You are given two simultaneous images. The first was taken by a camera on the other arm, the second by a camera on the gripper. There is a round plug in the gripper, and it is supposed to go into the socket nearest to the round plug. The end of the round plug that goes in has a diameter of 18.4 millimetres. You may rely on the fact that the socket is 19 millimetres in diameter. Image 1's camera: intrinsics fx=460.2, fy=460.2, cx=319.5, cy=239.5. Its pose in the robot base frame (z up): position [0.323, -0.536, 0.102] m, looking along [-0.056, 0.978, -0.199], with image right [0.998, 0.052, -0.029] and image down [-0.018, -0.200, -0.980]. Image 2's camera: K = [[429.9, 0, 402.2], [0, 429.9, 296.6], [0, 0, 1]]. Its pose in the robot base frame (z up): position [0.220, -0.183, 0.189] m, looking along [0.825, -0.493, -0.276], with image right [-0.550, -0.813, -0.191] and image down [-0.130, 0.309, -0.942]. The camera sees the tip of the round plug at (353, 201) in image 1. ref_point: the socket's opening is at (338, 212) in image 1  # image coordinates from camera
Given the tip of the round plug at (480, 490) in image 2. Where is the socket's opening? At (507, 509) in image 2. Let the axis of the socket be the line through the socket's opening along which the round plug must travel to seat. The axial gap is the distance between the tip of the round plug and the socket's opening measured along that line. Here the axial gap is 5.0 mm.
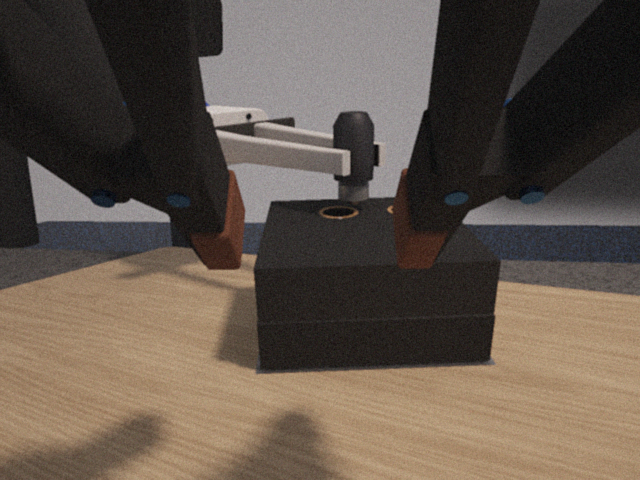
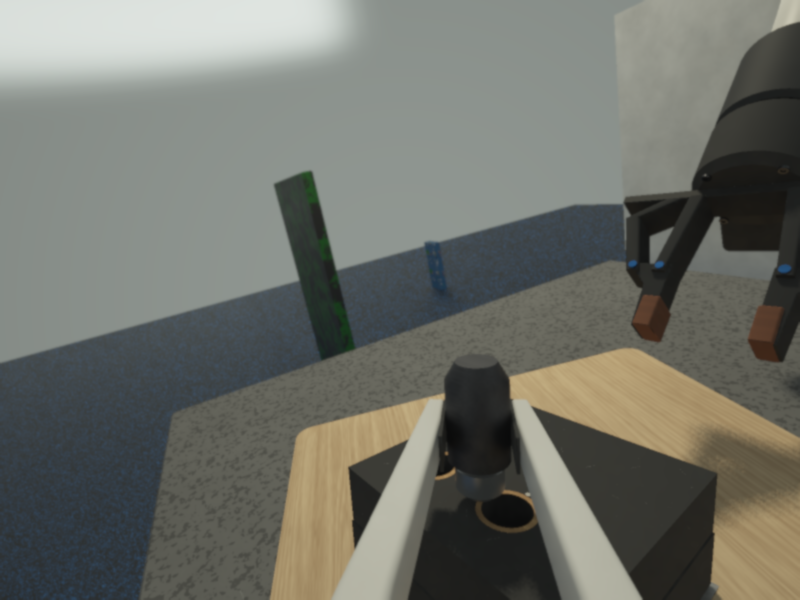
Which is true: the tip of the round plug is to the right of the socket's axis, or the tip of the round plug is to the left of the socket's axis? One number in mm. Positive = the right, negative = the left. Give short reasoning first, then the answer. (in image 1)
Tip at (353, 201), socket at (338, 212)
Gap along the axis ≈ 5.0 mm
Pushed straight in, it lands at (353, 209)
Its miss has a component of 15.0 px to the right
Scale that way ≈ 1.69 px/mm
Offset = 15.0 / 1.69 = 8.9 mm
Answer: +8.9
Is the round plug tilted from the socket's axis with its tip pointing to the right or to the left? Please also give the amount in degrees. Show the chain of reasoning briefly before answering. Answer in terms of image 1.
Tip at (353, 201)
50 mm back along its center line: (353, 114)
If it were straight, that would be at (353, 114)
The difference has a component of 0.0 px to the left
At about 1.81 px/mm, that's 0.0 / 1.81 = 0.0 mm
Its back end leans asin(0.0 / 50) = 0° that way
Answer: 0°
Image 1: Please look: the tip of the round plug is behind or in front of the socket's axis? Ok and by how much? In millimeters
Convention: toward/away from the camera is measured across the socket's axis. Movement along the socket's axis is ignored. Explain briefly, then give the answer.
Image 1: tip at (353, 201), socket at (338, 212)
Image 2: tip at (480, 490), socket at (507, 509)
Let g be the gap along the axis, d the offset away from image 1's camera, and s the offset to the right in image 1
s ≈ 8.8 mm
In image 1 it looks 6.2 mm out along the axis: 0.95 g + 0.3 d - 0.01 s = 6.2
In image 2 it looks -9.7 mm across the axis (right is positive): -0.7 d - 0.72 s = -9.7
Solving: g = 5.1 mm, d = 4.8 mm
Answer: Behind, 4.8 mm
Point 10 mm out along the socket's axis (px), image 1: (338, 195)
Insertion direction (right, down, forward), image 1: [0.02, 0.93, 0.36]
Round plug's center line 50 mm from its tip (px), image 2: (475, 363)
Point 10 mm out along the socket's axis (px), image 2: (506, 485)
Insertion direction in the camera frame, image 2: [0.06, 0.98, 0.18]
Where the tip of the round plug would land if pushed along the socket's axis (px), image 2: (480, 502)
